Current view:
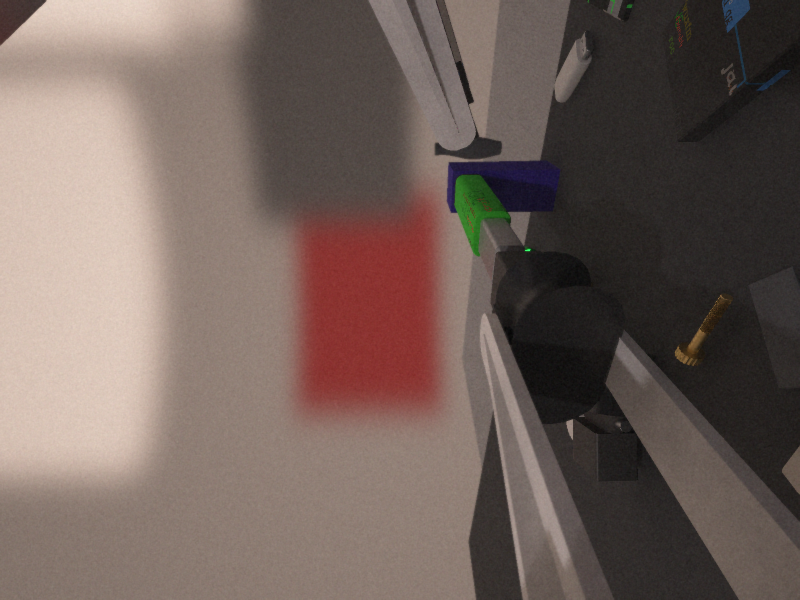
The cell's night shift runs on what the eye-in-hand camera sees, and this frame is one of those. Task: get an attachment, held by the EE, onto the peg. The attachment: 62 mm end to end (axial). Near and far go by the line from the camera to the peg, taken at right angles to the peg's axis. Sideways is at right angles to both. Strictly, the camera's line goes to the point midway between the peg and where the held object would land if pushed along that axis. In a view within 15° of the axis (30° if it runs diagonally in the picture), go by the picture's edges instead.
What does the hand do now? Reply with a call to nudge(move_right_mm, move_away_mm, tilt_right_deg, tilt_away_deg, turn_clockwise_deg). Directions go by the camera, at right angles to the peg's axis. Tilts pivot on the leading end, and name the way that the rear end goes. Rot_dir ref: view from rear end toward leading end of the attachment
nudge(-0.1, 0.1, 0, 0, 0)

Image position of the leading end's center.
(515, 278)

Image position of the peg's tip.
(509, 267)

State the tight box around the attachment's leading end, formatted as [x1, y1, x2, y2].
[489, 250, 542, 304]

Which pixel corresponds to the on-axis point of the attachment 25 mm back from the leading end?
(530, 306)

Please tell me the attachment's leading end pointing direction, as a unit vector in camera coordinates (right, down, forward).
[0.00, -0.50, 0.86]

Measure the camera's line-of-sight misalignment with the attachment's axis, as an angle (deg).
31

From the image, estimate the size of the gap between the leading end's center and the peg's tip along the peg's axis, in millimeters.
11.9

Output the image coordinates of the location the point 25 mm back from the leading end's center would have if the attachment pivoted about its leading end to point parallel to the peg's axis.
(530, 306)

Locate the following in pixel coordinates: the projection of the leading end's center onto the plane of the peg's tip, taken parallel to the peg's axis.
(509, 267)

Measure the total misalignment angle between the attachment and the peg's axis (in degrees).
0
